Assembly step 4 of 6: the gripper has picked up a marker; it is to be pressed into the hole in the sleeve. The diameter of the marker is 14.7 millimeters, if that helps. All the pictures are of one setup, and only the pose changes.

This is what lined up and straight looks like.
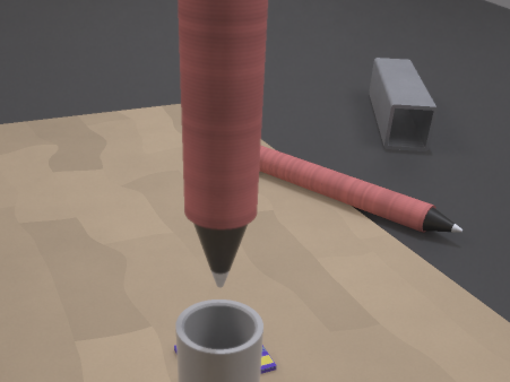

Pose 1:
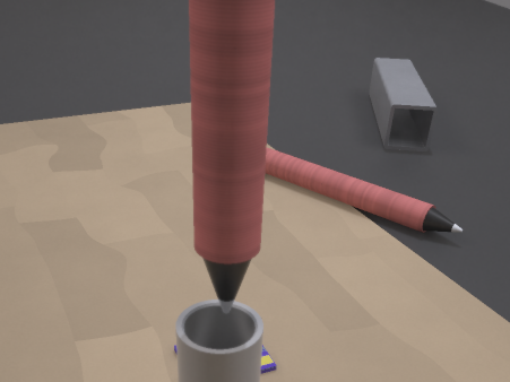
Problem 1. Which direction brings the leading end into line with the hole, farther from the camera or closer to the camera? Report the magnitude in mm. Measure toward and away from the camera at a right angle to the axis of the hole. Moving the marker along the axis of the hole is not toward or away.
closer, 5 mm

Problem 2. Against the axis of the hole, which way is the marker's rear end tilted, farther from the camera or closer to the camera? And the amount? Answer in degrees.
0°

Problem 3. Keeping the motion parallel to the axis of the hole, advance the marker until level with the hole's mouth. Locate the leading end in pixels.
(226, 312)

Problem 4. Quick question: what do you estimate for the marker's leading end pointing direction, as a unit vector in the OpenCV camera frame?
[-0.03, 0.80, 0.60]

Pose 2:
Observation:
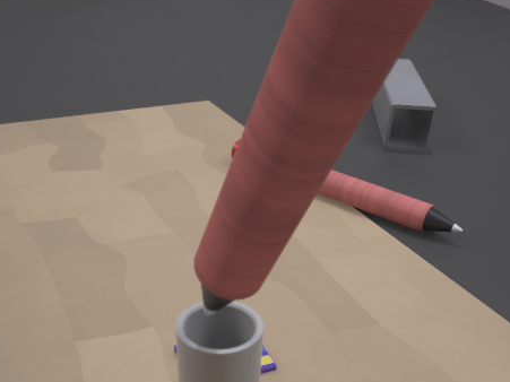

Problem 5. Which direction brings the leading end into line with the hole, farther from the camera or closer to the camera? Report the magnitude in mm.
farther, 2 mm

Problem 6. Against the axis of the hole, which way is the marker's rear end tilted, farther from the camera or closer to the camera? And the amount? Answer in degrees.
closer, 23°

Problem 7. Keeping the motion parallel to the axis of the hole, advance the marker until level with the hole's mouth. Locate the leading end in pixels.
(207, 329)

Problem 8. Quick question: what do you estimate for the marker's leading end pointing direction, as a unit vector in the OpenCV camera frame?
[-0.29, 0.49, 0.82]

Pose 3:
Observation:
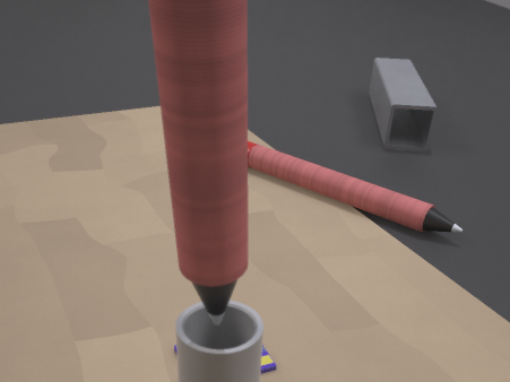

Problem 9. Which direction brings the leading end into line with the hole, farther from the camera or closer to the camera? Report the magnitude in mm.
0 mm

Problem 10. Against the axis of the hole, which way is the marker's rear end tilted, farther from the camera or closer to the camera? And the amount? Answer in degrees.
closer, 8°

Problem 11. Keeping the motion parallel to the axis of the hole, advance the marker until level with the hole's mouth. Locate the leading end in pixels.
(217, 323)

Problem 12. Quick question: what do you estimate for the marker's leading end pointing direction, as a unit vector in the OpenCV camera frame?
[0.01, 0.71, 0.70]
